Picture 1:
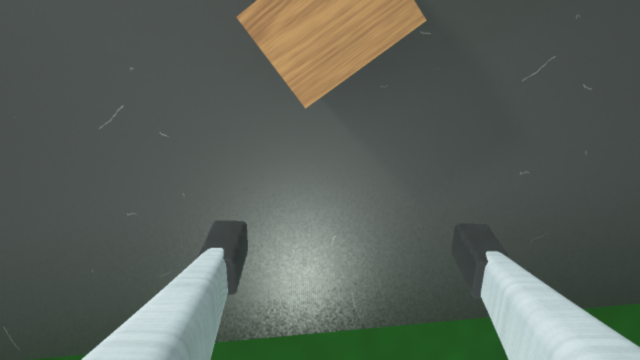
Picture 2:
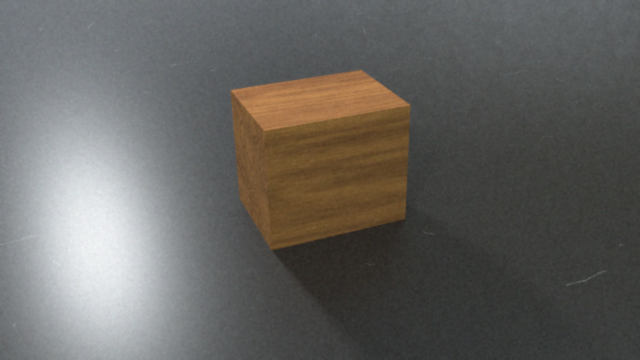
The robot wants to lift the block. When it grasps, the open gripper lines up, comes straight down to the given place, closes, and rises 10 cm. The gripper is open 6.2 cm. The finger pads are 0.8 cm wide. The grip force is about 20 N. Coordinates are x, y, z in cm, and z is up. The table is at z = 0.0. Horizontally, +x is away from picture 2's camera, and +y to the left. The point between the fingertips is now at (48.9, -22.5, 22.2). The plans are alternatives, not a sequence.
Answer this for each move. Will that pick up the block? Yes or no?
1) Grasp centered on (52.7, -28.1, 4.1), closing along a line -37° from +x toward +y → No
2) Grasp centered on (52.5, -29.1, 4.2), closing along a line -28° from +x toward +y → No
